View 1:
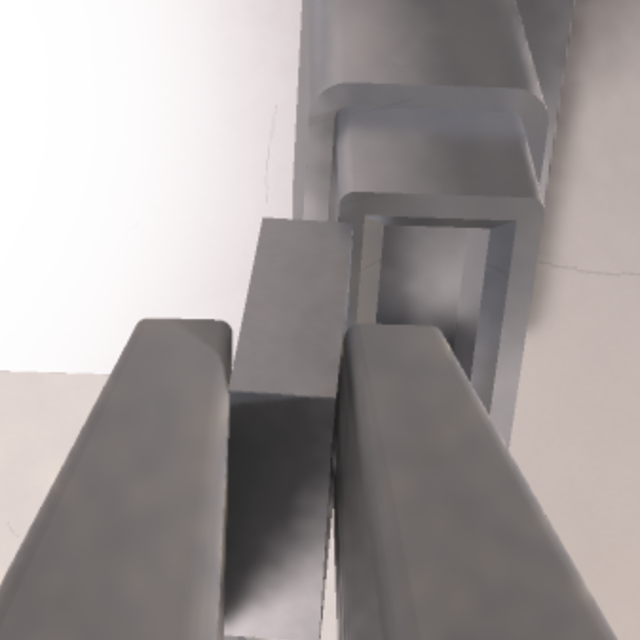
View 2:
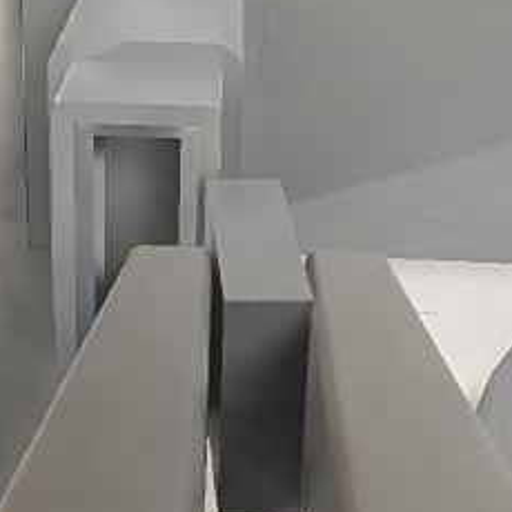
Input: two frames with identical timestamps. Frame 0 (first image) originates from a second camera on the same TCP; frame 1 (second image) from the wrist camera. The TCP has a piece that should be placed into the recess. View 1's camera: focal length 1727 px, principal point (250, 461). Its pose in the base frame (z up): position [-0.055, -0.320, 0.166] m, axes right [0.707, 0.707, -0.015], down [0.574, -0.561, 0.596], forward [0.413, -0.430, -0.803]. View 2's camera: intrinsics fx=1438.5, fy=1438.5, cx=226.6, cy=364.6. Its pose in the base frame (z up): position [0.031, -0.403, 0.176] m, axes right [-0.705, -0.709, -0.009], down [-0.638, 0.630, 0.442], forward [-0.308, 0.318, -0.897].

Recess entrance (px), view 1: (425, 355)
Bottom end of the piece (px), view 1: (302, 336)
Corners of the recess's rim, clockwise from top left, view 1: (385, 235), (492, 239), (462, 465), (365, 462)
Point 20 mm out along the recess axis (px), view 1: (446, 522)
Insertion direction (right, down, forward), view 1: [0.01, -0.60, 0.80]
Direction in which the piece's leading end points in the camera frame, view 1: [0.09, -0.56, 0.83]
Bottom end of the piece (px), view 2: (239, 278)
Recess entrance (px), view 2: (135, 251)
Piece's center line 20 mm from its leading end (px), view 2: (259, 389)
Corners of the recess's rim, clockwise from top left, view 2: (91, 141), (180, 144), (176, 354), (93, 351)
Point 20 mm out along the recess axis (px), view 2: (118, 348)
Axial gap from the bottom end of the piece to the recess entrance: 1 mm
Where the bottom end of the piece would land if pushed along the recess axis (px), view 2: (239, 274)
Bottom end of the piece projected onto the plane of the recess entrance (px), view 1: (302, 330)

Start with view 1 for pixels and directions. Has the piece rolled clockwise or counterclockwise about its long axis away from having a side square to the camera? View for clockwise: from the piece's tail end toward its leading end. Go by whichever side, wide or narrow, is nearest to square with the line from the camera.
Counterclockwise

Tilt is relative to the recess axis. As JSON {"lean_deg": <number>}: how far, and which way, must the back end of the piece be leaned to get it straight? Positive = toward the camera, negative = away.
{"lean_deg": -3}

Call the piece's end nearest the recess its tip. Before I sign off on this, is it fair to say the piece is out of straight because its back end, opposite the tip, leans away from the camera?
No

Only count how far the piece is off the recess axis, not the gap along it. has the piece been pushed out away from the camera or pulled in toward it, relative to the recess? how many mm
pulled in toward the camera, 3 mm

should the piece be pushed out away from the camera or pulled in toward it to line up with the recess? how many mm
pushed out away from the camera, 3 mm

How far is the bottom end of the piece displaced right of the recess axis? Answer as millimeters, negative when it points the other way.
-9

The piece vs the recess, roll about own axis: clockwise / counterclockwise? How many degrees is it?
0 degrees

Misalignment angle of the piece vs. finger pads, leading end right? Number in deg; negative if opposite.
+5
